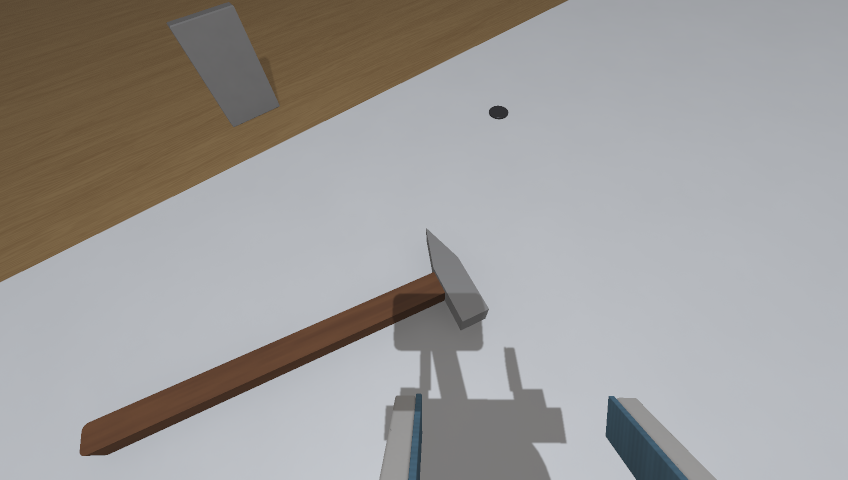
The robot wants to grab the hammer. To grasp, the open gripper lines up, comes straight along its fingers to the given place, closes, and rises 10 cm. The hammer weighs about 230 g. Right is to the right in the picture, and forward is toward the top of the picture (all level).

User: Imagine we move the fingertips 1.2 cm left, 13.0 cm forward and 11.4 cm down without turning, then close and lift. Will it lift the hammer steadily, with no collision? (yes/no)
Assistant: no
